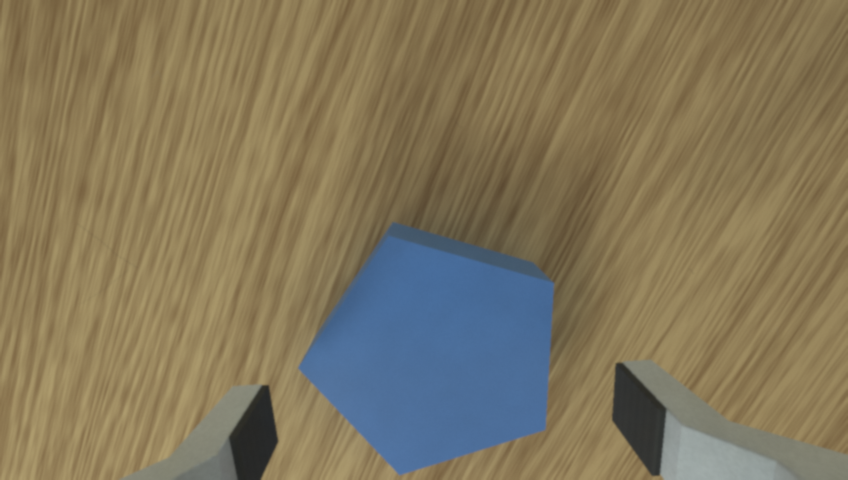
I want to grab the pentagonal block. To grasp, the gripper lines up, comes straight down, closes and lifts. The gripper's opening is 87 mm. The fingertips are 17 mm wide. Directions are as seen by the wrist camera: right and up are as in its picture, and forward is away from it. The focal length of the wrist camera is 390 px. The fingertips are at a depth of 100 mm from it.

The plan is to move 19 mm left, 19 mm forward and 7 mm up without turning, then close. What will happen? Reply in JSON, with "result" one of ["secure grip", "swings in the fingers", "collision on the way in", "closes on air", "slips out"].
{"result": "collision on the way in"}

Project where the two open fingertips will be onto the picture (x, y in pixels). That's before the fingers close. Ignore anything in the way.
(237, 361) and (520, 344)

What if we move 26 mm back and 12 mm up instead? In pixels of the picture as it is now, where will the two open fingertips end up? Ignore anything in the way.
(221, 408) and (678, 379)

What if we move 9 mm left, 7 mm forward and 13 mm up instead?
(253, 354) and (568, 334)

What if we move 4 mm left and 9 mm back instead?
(241, 431) and (614, 407)

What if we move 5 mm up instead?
(274, 391) and (612, 370)

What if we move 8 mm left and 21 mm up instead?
(242, 331) and (580, 310)

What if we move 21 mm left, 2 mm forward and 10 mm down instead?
(199, 447) and (530, 426)
